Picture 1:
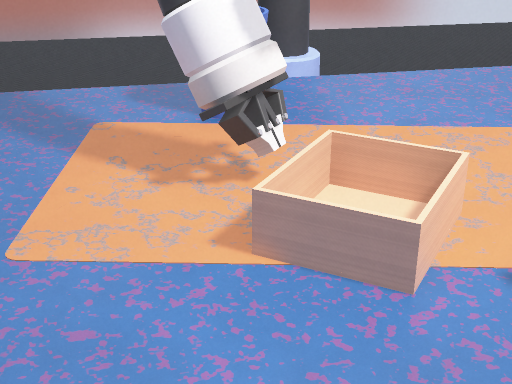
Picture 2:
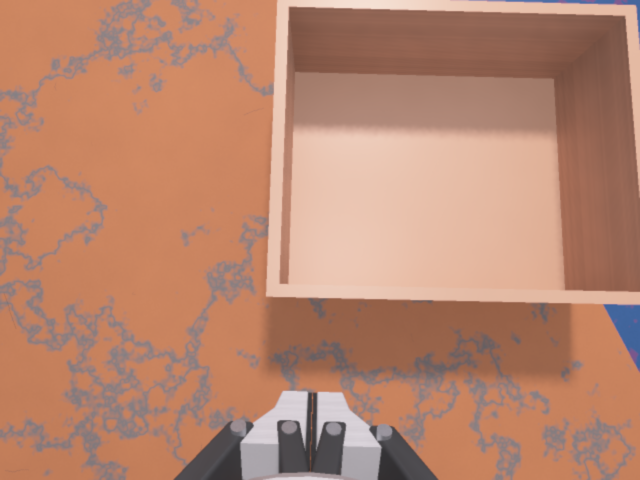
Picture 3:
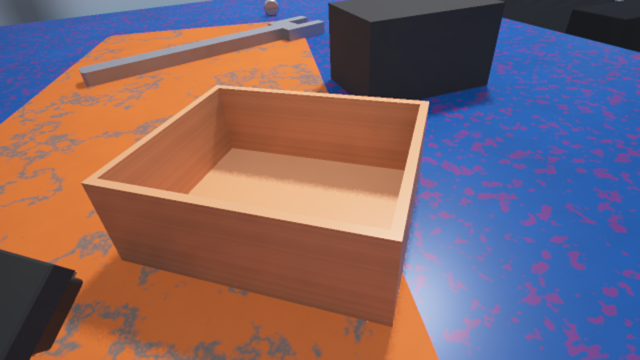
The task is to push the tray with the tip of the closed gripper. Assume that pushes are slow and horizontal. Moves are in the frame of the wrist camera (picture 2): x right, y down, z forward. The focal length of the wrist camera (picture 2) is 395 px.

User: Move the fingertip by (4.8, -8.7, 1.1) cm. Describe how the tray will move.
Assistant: It slides along with almost no turn.

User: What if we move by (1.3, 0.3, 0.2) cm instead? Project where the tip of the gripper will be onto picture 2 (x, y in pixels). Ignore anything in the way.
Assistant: (348, 416)

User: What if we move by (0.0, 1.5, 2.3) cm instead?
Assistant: (313, 421)
